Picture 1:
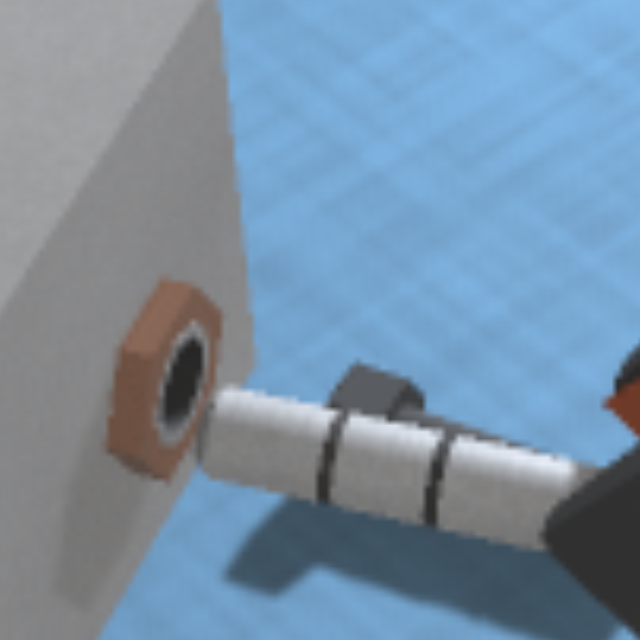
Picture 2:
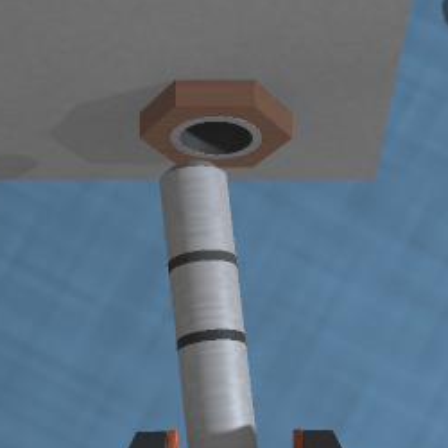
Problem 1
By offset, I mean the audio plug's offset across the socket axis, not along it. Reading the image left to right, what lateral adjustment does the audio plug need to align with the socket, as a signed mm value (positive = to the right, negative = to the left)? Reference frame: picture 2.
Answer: +2 mm
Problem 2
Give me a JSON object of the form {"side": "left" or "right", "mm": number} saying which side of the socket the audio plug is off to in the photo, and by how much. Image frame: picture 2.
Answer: {"side": "left", "mm": 2}
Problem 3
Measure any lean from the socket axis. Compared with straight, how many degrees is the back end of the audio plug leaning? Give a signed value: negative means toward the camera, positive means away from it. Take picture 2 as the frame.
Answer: +4°
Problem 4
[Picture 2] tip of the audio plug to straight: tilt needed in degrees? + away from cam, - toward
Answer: +4°
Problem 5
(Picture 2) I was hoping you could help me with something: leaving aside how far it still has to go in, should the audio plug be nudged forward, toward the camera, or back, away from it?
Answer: forward
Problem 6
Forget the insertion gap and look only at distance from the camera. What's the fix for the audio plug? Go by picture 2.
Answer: Move it toward the camera.
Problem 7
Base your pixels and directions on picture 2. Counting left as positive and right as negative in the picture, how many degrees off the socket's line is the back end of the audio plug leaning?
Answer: -6°
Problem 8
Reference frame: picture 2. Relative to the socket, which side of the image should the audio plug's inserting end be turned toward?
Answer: Right
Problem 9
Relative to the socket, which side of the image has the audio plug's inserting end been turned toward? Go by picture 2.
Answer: Left
